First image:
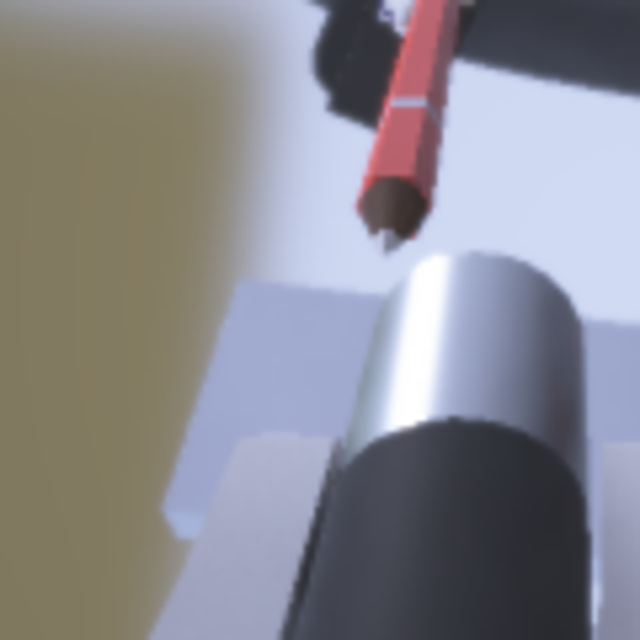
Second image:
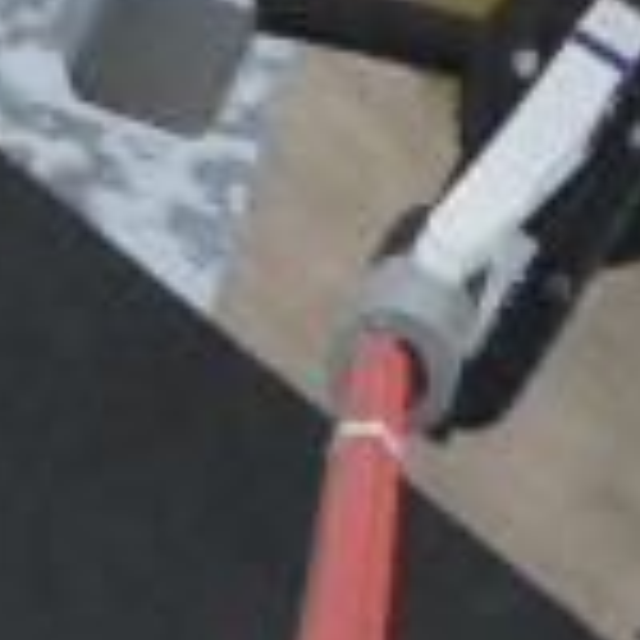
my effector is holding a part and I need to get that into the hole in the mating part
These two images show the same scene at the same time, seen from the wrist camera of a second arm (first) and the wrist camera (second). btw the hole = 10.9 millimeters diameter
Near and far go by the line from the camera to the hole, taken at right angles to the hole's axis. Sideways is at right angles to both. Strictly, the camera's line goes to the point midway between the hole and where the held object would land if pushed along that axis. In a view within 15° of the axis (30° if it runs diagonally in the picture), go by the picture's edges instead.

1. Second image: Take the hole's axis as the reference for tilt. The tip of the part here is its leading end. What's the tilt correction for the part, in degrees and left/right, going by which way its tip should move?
5° right
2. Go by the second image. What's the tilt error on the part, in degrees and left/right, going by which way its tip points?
5° left
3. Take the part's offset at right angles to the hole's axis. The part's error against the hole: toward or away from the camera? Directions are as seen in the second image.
Toward
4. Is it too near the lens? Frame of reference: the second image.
Yes
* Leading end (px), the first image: [384, 253]
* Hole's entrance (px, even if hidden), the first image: [479, 345]
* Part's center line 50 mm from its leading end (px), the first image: [414, 111]
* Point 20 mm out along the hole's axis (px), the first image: [490, 245]
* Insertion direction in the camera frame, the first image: [0.06, 0.47, -0.88]
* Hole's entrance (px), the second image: [390, 374]
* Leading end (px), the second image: [381, 327]
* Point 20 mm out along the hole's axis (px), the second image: [368, 430]
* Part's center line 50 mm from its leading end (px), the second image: [360, 488]
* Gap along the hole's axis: 10 mm
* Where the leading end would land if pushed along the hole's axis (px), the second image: [391, 303]
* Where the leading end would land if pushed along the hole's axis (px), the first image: [370, 303]
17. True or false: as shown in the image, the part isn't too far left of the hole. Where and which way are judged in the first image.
False
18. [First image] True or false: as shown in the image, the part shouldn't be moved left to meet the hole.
True
